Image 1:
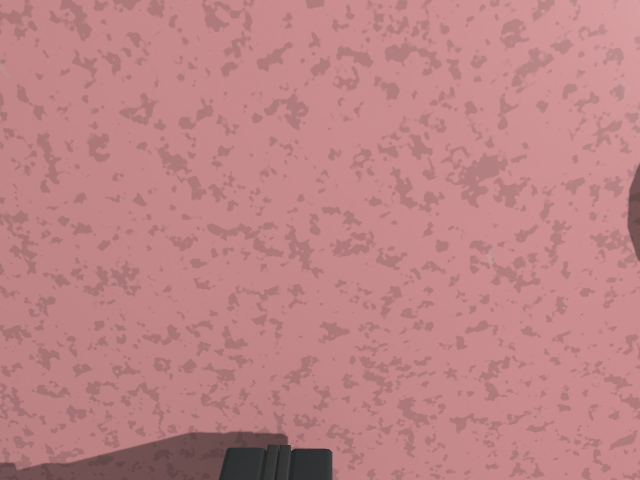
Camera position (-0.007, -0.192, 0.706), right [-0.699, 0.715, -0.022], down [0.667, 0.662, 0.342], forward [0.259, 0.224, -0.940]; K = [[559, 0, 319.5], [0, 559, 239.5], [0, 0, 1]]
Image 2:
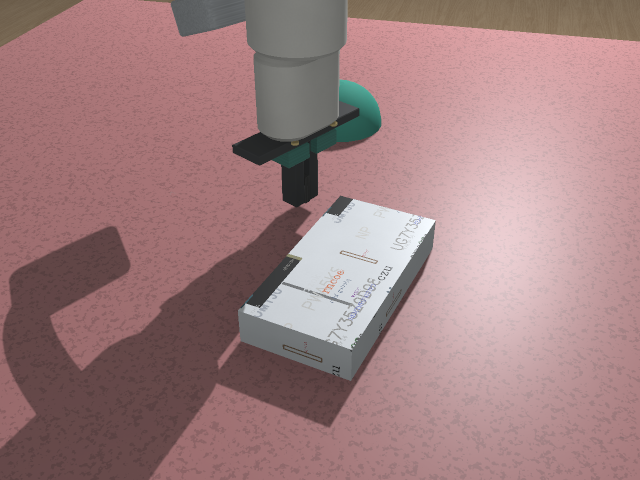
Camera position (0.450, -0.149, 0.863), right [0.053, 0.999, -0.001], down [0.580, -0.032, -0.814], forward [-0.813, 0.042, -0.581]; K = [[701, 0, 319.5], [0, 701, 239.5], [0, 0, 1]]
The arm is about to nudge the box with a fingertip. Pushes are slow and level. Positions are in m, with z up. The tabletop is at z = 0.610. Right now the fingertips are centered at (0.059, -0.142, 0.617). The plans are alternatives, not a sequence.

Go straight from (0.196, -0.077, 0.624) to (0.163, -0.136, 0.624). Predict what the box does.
It slides, and turns clockwise by about 30° (seen from above).

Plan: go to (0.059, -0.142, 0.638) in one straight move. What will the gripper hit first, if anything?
Nothing

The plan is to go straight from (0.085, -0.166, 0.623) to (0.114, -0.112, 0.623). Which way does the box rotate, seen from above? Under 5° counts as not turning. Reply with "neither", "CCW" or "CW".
CW

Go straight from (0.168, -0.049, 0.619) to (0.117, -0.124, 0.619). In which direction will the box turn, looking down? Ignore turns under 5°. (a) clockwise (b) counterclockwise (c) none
b

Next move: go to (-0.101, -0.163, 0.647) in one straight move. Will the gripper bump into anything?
No

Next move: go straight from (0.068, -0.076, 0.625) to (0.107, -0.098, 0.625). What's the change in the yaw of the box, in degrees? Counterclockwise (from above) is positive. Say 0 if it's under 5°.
0
